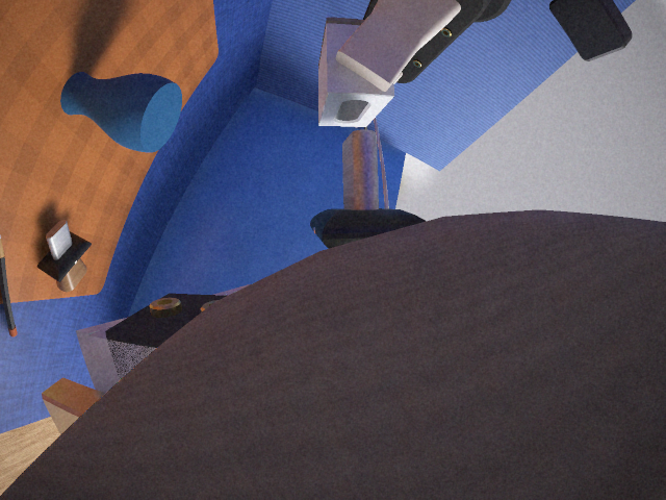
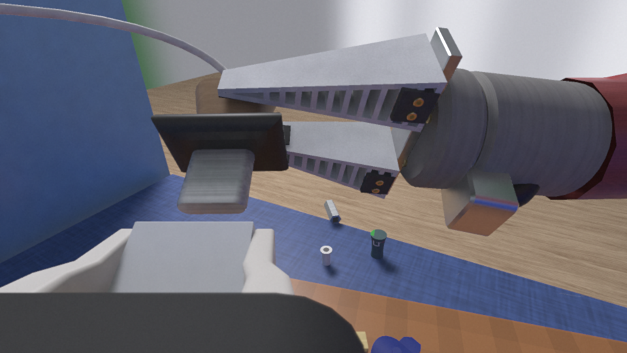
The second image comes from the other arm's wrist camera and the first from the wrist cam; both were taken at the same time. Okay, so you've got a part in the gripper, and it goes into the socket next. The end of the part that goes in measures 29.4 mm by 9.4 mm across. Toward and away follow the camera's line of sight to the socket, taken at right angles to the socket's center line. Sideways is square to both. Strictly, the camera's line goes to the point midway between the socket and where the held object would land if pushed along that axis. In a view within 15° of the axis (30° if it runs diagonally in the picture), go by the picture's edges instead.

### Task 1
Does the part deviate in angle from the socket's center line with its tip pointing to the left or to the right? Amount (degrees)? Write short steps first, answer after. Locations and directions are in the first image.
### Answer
Tip at (357, 138)
30 mm back along its center line: (359, 211)
If it were straight, that would be at (359, 211)
The difference has a component of 0.7 px to the right
At about 2.48 px/mm, that's 0.7 / 2.48 = 0.3 mm
Its tail end leans asin(0.3 / 30) = 1° that way, so its tip points to the left
Answer: Left, 1 degree
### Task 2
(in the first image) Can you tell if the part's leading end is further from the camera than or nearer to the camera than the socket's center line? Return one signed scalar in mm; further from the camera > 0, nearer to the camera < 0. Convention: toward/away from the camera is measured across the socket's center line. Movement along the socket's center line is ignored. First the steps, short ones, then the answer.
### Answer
The first image: tip at (357, 138), socket at (350, 113)
The second image: tip at (211, 208), socket at (203, 235)
Let g be the gap along the axis, d the offset away from the first image's camera, and s the offset to the right in the first image
s ≈ 2.6 mm
In the first image it looks 10.4 mm out along the axis: 0.95 g + 0.31 d = 10.4
In the second image it looks 0.6 mm across the axis (right is positive): -0.98 d - 0.18 s = 0.6
Solving: g = 11.3 mm, d = -1.1 mm
Answer: -1.1
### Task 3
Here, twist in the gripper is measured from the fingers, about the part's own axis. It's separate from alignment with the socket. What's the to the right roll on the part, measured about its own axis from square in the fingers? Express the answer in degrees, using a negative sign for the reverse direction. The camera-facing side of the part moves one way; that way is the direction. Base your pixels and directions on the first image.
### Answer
8
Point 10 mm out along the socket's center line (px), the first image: (351, 135)
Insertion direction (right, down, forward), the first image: [-0.02, -0.99, -0.16]
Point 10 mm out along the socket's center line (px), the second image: (208, 214)
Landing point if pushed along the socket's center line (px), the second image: (205, 233)
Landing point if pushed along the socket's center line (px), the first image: (357, 112)
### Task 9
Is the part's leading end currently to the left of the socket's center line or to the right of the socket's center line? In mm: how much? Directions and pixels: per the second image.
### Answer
Right, 0.6 mm
